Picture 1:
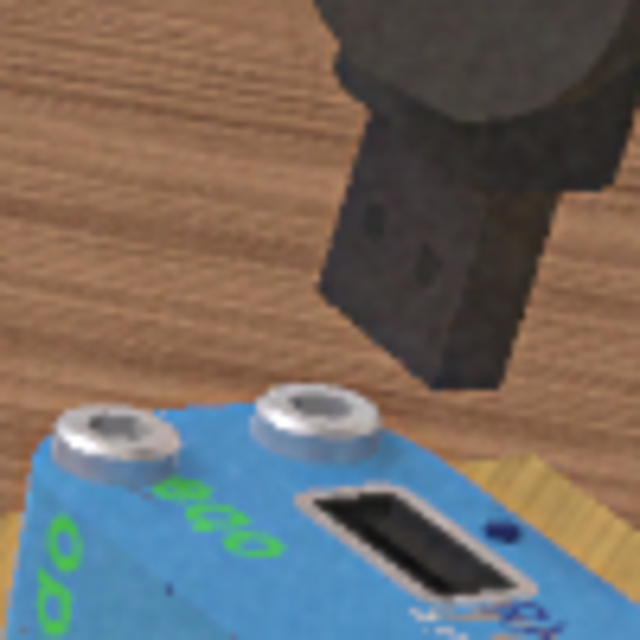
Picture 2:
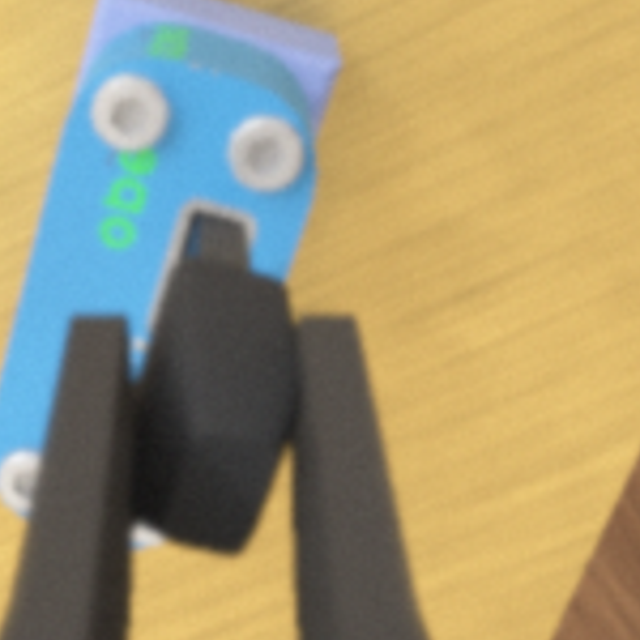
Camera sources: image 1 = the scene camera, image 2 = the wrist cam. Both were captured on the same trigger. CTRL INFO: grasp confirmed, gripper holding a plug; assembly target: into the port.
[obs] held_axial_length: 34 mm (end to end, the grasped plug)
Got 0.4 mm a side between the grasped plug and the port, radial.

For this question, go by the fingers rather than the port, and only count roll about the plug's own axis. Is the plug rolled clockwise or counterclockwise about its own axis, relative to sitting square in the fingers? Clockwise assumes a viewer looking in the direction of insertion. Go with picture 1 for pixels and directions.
Clockwise
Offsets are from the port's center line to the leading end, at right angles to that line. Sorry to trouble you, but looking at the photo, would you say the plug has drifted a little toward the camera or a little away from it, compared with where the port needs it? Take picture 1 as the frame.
away
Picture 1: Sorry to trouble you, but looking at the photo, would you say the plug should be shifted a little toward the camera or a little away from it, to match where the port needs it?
toward
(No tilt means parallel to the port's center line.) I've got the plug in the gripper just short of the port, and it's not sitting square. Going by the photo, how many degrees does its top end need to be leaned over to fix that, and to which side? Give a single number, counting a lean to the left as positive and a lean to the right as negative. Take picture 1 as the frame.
6°
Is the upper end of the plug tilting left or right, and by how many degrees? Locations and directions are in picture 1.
Right, 6 degrees
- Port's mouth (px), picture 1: [414, 545]
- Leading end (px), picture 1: [406, 342]
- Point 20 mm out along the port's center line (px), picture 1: [480, 192]
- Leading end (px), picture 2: [202, 283]
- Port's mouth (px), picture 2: [200, 278]
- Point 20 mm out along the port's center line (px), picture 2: [192, 362]
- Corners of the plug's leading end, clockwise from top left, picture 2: [197, 214], [248, 227], [208, 348], [159, 336]
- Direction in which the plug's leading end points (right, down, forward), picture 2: [-0.04, -0.53, 0.85]
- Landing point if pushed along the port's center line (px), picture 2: [206, 244]
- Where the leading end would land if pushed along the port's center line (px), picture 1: [373, 520]
